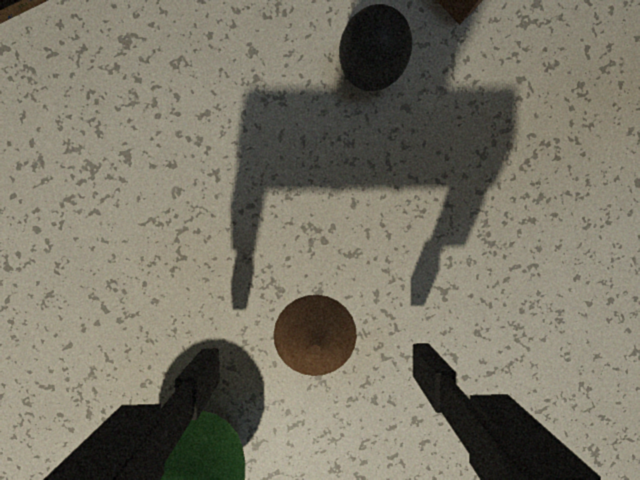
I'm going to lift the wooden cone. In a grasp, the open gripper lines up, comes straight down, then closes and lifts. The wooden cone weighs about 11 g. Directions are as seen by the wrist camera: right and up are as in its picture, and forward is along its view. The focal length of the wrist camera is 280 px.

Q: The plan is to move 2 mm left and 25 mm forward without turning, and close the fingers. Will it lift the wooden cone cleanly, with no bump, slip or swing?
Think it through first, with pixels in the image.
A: Open fingertips: (231, 346) and (396, 342)
Their height above the table: 11 mm
Way in: clear.
The fingers overlap it by 10 mm from their tips.
They meet a corner or a slope.
That's too steep for friction to hold.
Answer: No.
